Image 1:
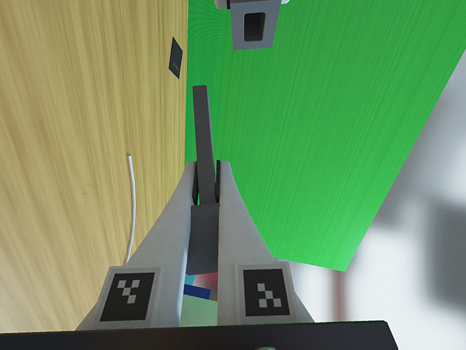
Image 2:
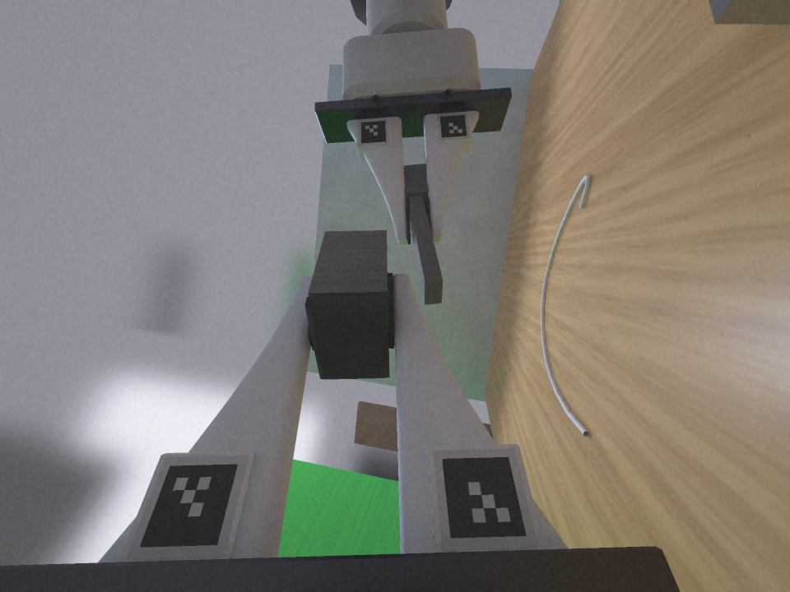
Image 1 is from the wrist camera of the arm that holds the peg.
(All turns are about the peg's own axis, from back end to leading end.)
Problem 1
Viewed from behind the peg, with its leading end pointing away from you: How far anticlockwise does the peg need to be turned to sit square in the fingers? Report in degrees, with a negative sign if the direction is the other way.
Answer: -1
